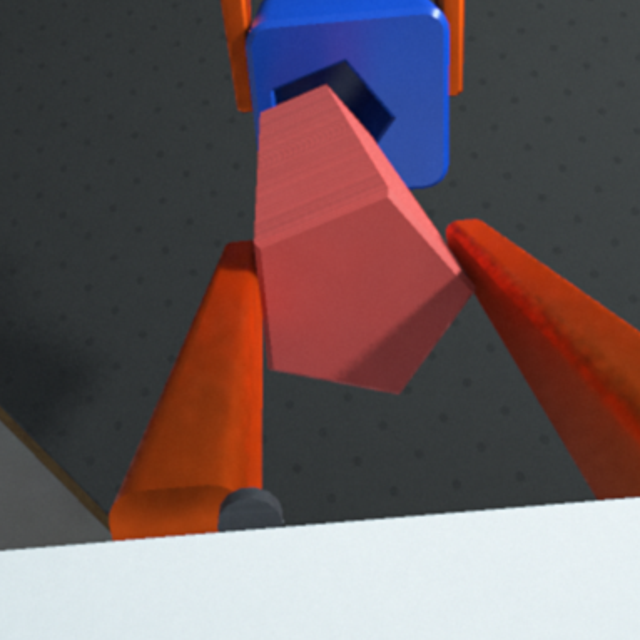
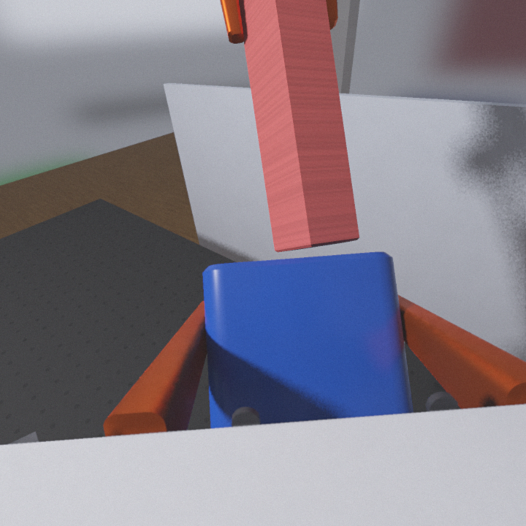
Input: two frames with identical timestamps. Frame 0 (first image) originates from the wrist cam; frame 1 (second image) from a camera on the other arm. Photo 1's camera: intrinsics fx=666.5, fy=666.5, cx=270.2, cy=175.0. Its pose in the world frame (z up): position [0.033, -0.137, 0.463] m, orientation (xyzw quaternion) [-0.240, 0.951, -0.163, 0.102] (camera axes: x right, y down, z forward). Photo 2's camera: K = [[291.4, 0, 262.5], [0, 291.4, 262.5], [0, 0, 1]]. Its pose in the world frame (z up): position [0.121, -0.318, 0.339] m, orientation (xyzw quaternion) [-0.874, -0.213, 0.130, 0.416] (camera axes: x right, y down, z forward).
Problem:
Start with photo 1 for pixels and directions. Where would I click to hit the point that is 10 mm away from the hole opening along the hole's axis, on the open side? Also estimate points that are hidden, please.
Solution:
(329, 133)

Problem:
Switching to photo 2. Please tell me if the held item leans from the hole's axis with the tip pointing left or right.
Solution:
right

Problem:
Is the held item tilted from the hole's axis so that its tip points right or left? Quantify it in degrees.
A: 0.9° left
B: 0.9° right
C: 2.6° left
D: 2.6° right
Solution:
D

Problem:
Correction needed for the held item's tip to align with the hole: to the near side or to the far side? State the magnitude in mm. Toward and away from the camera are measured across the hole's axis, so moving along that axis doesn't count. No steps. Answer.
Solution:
near side, 4 mm

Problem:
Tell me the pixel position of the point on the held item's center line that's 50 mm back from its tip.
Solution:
(301, 138)

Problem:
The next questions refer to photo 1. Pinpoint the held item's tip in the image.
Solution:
(311, 142)

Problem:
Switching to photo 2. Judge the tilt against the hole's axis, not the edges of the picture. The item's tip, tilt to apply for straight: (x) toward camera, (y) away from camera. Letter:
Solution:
x

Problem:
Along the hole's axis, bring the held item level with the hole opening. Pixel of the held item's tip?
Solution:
(319, 266)

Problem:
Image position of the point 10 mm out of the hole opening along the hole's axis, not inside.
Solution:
(305, 244)

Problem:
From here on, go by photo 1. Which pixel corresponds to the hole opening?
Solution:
(328, 122)

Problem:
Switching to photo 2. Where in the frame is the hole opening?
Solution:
(307, 266)

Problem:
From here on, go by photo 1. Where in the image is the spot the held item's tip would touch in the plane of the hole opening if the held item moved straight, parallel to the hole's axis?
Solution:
(311, 132)

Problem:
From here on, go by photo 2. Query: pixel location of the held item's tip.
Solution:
(317, 246)

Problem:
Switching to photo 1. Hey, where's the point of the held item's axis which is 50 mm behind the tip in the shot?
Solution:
(324, 185)

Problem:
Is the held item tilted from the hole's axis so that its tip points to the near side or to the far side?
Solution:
far side
